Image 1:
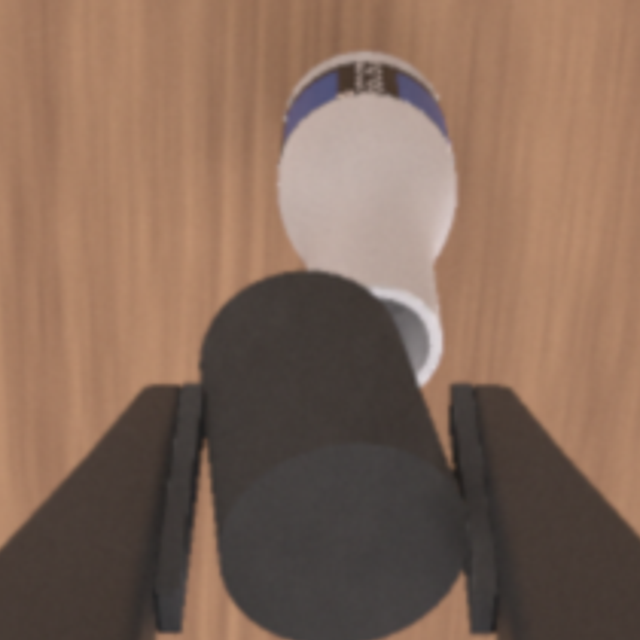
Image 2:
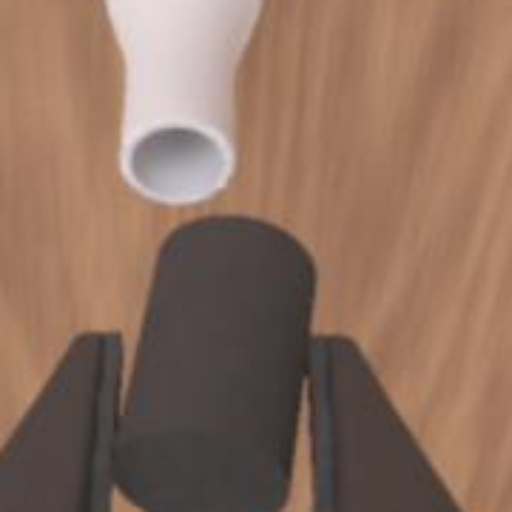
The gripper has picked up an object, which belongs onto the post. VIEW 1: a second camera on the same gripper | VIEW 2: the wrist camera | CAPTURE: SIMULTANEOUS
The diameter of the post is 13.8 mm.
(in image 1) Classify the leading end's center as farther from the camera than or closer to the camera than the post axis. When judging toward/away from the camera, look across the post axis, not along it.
Closer

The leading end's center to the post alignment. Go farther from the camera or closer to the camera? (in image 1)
Farther

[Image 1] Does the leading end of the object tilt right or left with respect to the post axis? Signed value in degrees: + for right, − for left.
-8

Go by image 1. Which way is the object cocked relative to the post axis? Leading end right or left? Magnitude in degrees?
Left, 8°

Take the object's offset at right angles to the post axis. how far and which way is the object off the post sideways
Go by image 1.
7.2 mm left
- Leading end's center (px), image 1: (300, 360)
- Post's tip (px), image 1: (375, 345)
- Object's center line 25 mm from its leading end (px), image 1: (336, 513)
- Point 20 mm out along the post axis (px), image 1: (380, 457)
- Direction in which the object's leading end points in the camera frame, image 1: [-0.10, -0.30, 0.95]
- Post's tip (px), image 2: (177, 163)
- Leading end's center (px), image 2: (236, 269)
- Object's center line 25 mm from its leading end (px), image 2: (206, 444)
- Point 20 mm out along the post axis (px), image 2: (172, 283)
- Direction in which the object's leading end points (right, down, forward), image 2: [0.15, -0.78, 0.61]
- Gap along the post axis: 12.4 mm
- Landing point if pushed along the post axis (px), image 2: (236, 197)
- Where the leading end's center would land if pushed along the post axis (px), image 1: (303, 297)

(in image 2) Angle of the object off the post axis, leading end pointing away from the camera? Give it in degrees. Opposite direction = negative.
-2

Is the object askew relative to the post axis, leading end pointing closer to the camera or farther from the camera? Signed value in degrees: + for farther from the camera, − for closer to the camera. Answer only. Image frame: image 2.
-2
